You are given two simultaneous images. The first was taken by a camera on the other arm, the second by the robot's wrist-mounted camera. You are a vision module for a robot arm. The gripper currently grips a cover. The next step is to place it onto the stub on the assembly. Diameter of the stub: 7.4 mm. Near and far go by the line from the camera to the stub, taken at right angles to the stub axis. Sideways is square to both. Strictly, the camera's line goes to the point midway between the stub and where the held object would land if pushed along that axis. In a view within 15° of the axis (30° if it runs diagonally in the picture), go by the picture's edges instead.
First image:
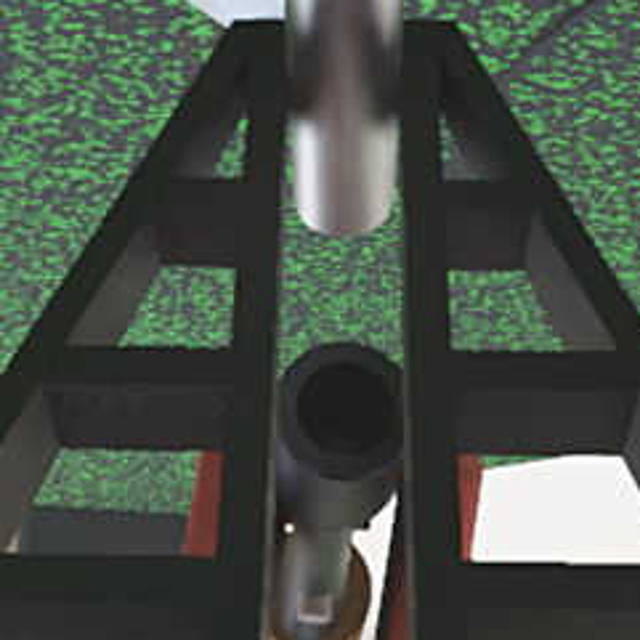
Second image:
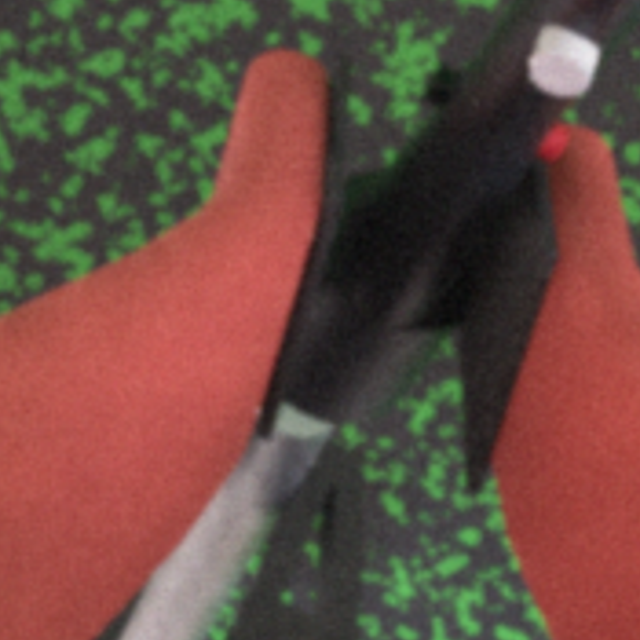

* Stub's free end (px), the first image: [343, 193]
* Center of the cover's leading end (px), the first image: [345, 408]
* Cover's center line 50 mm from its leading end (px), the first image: [313, 579]
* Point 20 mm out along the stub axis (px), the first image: [343, 321]
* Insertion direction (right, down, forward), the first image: [-0.01, -0.61, -0.79]
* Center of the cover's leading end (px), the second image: [328, 347]
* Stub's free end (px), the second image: [297, 392]
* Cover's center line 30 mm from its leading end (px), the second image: [510, 96]
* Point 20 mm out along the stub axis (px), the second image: [373, 259]
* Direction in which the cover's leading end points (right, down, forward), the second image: [-0.38, 0.64, 0.67]
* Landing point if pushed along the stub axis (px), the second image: [255, 474]
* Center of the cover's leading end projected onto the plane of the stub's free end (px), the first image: [346, 288]
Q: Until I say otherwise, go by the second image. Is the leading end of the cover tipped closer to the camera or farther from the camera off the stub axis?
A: Closer
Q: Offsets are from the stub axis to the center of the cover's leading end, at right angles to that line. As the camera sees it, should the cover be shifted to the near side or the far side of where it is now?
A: the far side
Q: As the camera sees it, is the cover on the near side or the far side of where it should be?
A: the near side
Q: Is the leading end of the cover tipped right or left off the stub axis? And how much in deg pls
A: Left, 3.6°
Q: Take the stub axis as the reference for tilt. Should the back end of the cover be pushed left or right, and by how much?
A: Left, 3.6°
